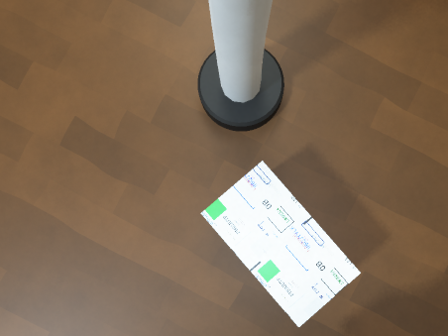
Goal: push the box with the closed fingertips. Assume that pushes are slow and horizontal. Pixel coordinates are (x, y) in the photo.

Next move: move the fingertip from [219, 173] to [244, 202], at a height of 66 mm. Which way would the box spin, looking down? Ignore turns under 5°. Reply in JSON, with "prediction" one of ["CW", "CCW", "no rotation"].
{"prediction": "no rotation"}
